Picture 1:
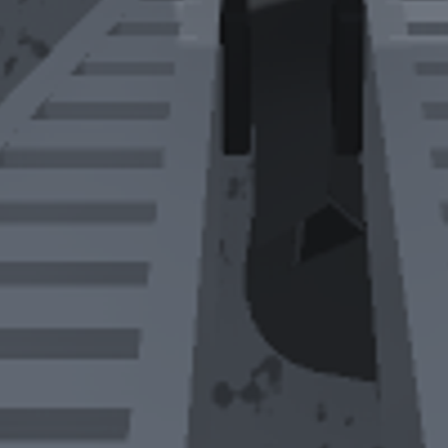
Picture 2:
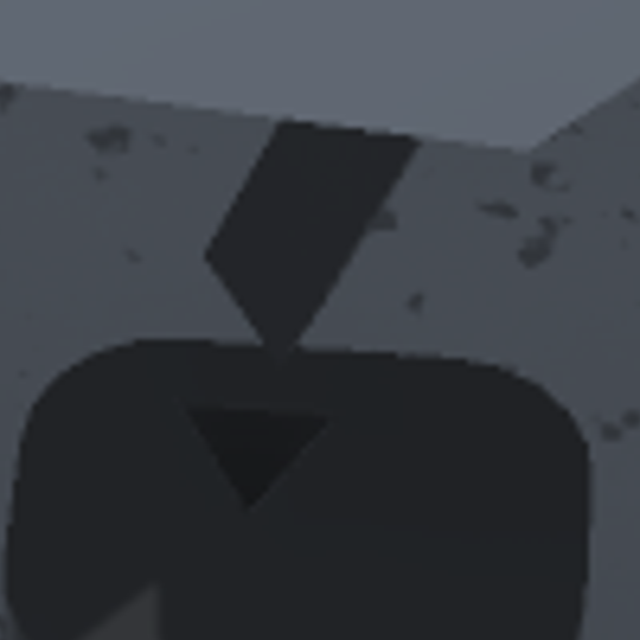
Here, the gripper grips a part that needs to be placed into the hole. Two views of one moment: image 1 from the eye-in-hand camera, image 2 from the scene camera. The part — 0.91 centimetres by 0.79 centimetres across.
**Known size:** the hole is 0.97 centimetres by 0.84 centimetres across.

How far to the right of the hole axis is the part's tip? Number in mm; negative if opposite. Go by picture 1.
-5
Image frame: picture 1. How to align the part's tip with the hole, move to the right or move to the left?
Right
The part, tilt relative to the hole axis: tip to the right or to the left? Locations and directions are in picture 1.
Left
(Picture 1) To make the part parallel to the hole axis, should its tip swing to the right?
Yes
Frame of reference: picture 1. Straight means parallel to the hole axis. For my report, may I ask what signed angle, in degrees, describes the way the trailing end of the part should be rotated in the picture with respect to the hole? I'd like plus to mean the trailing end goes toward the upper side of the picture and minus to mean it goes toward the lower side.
-20°
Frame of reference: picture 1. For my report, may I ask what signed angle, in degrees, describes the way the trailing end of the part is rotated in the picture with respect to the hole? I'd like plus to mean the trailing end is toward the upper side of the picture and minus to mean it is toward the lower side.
+20°
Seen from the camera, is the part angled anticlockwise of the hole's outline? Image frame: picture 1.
Yes
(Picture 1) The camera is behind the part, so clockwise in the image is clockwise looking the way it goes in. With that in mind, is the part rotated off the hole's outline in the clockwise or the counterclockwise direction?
It's rotated off in the counterclockwise direction.
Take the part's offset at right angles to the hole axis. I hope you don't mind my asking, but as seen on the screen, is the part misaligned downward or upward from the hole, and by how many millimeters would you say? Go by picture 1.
Upward, 1 mm
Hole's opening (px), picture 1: (321, 223)
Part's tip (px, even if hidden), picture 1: (279, 208)
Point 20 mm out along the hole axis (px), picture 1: (317, 215)
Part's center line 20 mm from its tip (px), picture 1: (279, 125)
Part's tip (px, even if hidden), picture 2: (271, 307)
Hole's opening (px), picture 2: (255, 441)
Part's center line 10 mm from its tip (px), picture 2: (330, 207)
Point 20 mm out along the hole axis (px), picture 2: (260, 224)
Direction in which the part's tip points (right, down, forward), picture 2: [-0.32, 0.55, 0.78]
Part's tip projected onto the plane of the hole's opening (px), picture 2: (268, 385)
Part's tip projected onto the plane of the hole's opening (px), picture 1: (282, 211)
